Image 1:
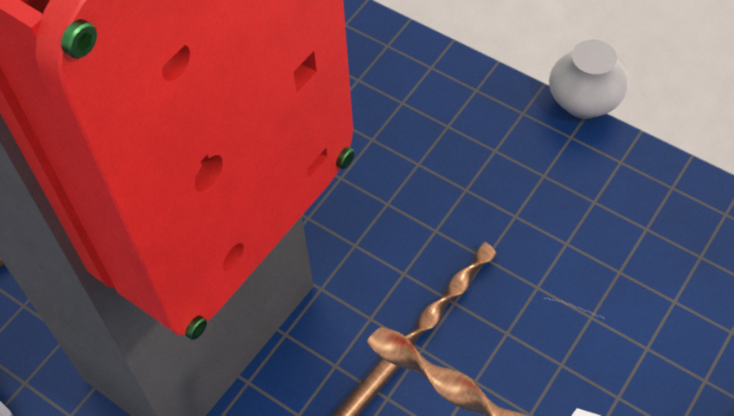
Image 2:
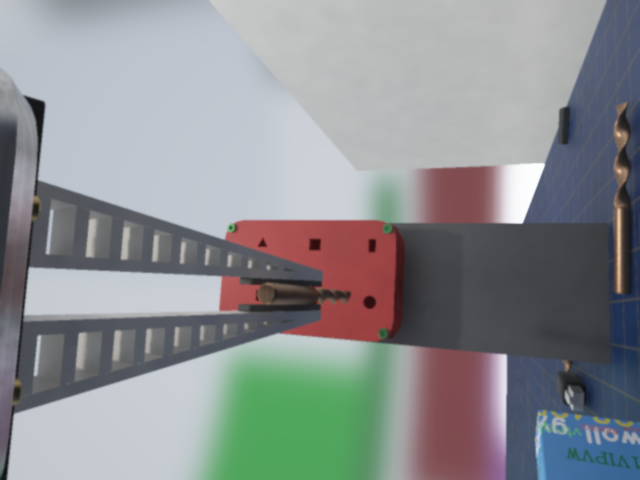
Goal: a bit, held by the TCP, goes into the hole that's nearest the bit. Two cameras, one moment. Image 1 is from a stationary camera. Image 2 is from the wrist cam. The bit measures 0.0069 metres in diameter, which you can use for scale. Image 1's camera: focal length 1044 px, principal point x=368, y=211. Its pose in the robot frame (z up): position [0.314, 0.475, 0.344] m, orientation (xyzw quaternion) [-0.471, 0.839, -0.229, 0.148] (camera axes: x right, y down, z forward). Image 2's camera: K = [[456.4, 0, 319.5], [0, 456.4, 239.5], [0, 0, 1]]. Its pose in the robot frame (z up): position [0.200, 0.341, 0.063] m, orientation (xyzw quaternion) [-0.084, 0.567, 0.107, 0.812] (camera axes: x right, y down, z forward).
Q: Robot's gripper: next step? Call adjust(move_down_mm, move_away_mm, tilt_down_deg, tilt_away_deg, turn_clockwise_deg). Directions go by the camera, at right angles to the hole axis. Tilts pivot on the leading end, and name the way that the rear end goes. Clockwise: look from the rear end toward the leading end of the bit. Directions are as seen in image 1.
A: adjust(2.8, 1.2, 0, 0, 0)
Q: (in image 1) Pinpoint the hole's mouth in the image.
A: x=233, y=257
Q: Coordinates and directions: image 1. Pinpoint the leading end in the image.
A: x=374, y=334
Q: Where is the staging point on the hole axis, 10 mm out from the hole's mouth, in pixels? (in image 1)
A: x=265, y=278
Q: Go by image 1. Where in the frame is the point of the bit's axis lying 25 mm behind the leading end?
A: x=467, y=395
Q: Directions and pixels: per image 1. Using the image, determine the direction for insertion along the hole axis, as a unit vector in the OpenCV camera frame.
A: [-0.81, -0.49, 0.33]
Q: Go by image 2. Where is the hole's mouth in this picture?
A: x=369, y=302
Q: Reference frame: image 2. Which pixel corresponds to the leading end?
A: x=346, y=297
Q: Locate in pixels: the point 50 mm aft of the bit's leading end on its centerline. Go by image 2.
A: x=311, y=295
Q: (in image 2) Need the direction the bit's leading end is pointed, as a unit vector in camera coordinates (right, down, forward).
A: [0.34, 0.13, 0.93]
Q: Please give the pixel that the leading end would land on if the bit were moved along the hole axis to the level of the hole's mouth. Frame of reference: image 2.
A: x=366, y=298
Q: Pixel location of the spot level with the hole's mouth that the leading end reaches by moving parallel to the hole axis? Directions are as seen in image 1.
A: x=238, y=246
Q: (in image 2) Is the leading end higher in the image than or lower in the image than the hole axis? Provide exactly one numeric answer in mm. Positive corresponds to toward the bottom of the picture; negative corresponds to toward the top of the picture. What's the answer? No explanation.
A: -2.4
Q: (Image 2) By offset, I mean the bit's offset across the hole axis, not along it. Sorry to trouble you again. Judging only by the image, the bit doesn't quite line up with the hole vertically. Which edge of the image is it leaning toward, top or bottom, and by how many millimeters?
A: Top, 2.4 mm
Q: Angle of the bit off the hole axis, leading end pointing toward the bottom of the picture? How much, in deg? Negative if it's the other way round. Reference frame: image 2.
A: 0
